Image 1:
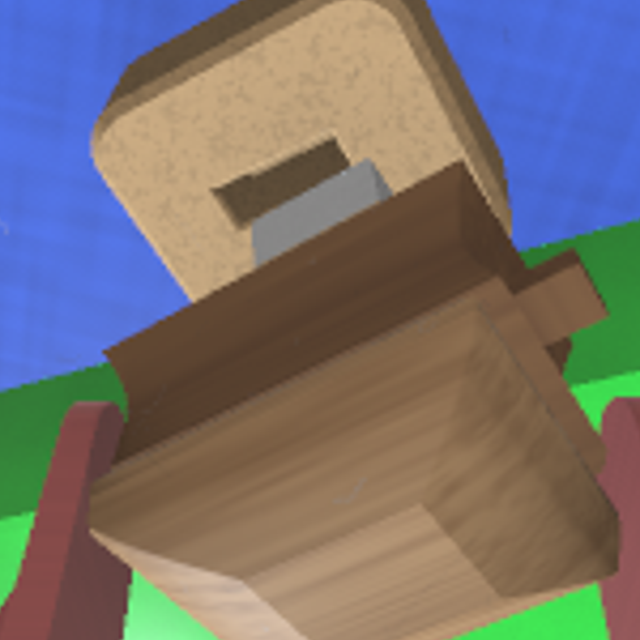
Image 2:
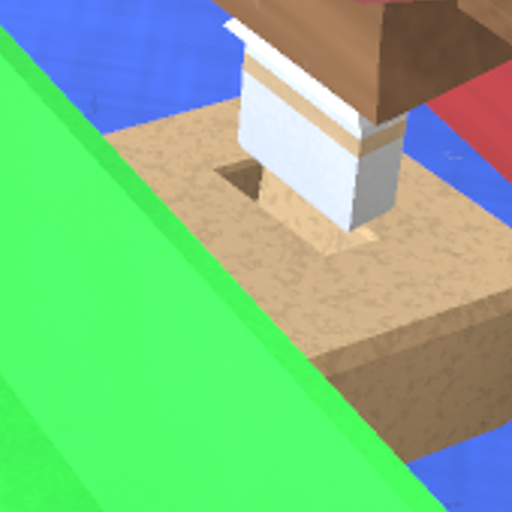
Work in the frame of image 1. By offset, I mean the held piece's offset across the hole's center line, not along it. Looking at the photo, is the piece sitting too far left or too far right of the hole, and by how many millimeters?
Too far right, 5 mm
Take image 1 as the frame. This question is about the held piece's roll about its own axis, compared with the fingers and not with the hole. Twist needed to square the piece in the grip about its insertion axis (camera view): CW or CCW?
CW
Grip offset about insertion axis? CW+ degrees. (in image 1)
-29°
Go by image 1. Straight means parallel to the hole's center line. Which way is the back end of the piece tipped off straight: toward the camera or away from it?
The back end is tipped away from the camera.
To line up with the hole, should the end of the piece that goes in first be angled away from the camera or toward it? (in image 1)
away
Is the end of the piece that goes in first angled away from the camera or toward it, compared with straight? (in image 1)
toward
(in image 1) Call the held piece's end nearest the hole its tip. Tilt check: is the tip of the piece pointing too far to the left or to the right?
left
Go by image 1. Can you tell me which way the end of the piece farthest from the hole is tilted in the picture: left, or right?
Right
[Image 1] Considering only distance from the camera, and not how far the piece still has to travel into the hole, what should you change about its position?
Move it farther from the camera
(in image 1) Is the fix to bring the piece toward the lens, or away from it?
Away from the lens, 1 mm.
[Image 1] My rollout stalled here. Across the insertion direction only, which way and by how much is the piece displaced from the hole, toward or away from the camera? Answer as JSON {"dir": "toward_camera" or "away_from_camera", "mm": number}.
{"dir": "toward_camera", "mm": 1}
